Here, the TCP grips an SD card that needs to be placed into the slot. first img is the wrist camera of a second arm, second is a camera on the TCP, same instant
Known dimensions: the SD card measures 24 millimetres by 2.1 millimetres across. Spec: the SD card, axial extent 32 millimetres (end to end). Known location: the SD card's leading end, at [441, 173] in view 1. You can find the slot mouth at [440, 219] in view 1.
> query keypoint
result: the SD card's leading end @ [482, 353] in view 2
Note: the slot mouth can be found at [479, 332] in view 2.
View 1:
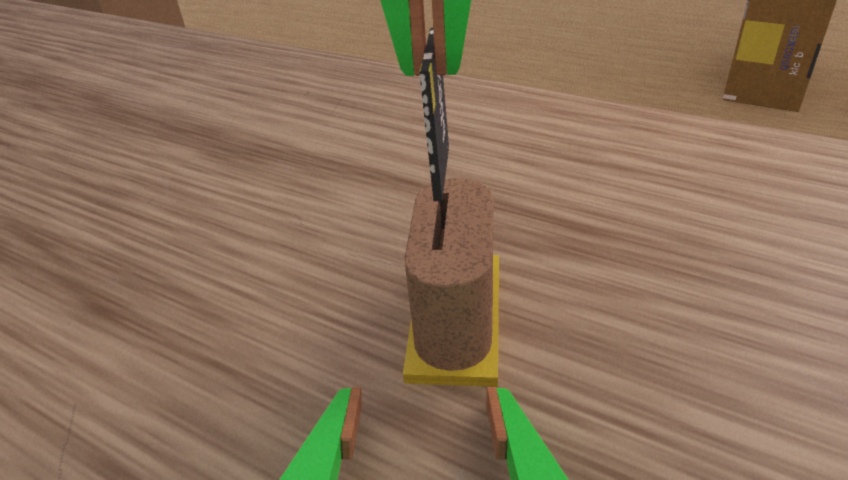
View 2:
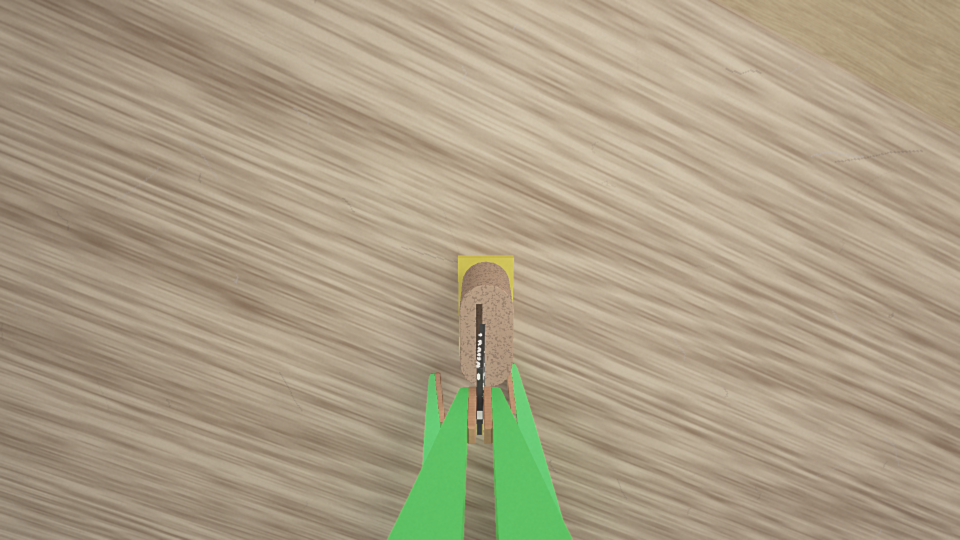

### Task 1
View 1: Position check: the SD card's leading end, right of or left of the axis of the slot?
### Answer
right
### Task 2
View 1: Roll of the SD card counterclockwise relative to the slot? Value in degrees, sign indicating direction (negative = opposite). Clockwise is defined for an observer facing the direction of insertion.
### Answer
0
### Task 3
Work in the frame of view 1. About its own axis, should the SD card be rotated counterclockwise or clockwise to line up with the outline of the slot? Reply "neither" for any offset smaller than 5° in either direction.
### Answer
neither
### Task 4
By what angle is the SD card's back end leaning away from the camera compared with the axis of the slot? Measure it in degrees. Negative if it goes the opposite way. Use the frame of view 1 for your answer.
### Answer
0
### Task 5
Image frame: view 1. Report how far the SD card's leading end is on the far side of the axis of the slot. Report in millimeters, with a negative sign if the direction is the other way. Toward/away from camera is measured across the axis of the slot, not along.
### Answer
-1
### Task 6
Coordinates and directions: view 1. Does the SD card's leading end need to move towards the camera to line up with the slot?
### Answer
no
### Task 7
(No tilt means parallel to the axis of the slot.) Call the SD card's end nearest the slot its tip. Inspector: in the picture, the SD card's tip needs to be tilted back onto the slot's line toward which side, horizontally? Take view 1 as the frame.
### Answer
Left
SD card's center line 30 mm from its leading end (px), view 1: [430, 56]
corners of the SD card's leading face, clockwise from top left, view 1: [441, 148], [449, 148], [442, 202], [433, 202]
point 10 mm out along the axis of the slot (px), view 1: [438, 188]
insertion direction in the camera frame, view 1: [0.07, 0.78, 0.63]
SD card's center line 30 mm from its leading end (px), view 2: [479, 399]
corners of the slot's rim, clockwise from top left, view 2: [475, 304], [482, 304], [482, 360], [476, 360]
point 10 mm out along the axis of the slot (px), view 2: [479, 344]
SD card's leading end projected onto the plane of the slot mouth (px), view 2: [482, 335]
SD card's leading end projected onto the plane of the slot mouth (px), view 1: [444, 222]
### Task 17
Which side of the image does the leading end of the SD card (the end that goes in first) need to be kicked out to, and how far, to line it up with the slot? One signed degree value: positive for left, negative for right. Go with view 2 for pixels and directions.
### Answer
2°
